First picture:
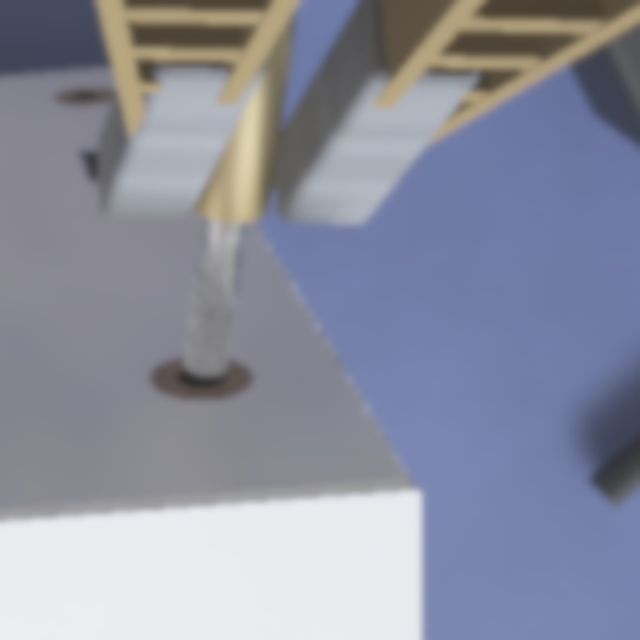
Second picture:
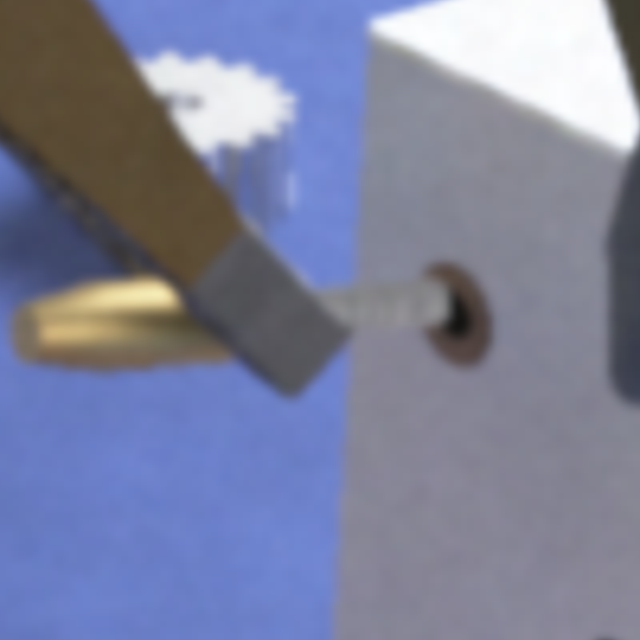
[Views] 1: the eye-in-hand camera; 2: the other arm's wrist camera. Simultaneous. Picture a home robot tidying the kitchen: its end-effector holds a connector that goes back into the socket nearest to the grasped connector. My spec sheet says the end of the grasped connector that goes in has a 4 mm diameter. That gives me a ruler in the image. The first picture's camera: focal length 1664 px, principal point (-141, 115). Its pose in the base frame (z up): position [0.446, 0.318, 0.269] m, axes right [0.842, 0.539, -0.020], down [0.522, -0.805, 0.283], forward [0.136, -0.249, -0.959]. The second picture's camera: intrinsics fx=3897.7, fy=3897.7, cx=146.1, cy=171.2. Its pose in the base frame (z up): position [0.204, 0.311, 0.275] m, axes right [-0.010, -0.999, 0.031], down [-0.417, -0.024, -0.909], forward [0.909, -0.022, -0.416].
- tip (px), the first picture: (204, 369)
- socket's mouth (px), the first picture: (200, 377)
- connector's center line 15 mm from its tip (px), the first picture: (223, 231)
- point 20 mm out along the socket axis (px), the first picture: (192, 180)
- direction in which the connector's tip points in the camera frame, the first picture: [-0.02, 0.90, 0.43]
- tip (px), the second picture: (440, 301)
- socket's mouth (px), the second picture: (454, 314)
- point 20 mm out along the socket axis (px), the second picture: (280, 376)
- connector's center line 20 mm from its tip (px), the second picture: (252, 316)
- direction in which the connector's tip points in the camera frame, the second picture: [0.83, -0.05, 0.55]
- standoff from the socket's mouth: 1.7 mm
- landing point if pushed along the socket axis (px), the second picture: (454, 295)
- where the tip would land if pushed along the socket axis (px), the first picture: (205, 385)
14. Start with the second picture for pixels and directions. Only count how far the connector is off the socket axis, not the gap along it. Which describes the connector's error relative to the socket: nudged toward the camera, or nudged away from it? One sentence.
It's nudged toward the camera.
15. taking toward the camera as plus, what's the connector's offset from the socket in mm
+0.9 mm
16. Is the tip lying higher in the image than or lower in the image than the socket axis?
higher
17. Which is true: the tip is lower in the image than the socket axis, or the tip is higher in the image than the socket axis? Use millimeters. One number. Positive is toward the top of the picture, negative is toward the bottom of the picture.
1.5
